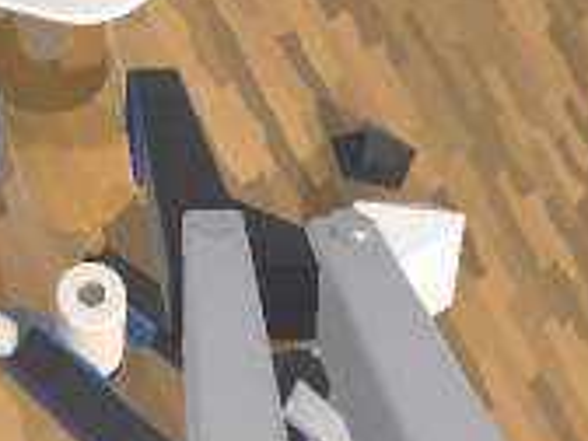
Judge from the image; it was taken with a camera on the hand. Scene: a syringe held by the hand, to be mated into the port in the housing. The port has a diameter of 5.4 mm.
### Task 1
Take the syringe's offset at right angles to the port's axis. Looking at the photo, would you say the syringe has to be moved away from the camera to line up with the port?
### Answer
No
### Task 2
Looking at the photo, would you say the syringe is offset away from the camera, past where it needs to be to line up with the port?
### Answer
Yes
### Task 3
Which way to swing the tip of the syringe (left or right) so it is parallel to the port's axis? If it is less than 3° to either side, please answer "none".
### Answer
Left
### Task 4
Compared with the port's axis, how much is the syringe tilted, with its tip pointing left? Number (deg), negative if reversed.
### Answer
-8
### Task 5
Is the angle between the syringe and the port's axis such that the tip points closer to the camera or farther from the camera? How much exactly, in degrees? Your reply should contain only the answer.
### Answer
Farther, 1°
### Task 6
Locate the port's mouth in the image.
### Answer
(91, 293)
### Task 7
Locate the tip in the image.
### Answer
(95, 246)
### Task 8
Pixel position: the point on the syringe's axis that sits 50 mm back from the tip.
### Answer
(53, 70)
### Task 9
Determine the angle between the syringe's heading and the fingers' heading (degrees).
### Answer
64°
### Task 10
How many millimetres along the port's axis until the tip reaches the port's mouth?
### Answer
10 mm
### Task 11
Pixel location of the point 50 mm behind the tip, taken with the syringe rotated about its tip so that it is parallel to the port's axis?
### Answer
(97, 65)
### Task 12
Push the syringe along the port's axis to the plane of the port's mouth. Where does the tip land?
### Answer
(94, 276)
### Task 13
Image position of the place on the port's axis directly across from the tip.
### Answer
(91, 263)
